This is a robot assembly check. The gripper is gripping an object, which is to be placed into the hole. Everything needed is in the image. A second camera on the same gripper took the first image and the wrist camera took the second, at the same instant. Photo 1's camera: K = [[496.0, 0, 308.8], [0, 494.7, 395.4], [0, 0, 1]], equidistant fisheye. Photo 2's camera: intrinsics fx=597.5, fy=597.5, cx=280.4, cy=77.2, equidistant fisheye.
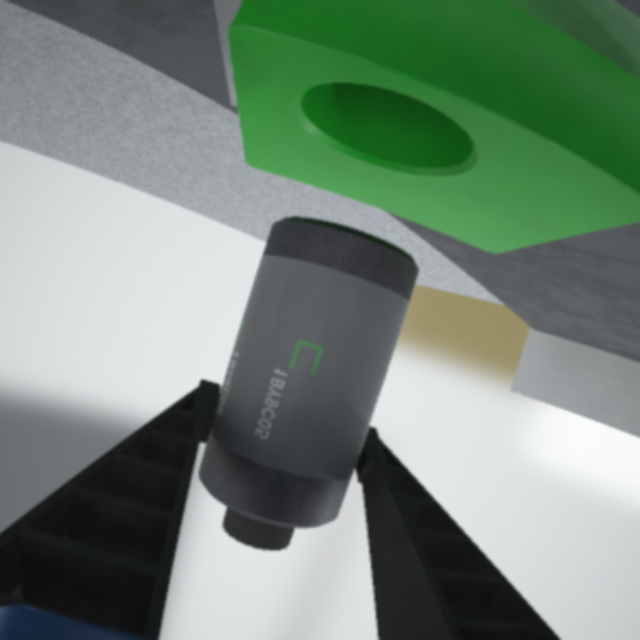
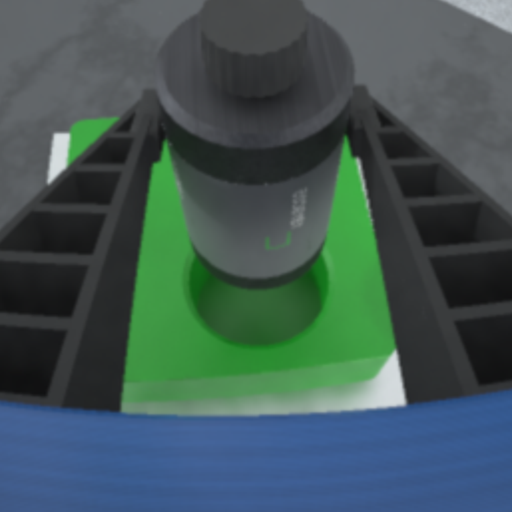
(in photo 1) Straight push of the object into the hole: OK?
Yes. It's lined up and straight, so guide it straight in.

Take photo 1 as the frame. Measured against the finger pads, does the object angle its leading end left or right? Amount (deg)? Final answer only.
0°
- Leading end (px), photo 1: [347, 241]
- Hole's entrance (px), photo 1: [383, 134]
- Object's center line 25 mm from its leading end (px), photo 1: [320, 328]
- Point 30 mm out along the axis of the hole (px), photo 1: [353, 230]
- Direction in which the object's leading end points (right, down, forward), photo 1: [0.30, -0.95, -0.13]
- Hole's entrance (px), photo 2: [258, 277]
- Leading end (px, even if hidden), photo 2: [257, 229]
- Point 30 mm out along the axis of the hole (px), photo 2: [258, 239]
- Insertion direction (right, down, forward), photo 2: [-0.02, 0.67, 0.74]
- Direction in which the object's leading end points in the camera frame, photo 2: [-0.02, 0.67, 0.75]
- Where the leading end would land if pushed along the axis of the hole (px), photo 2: [258, 271]
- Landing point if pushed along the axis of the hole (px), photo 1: [381, 136]
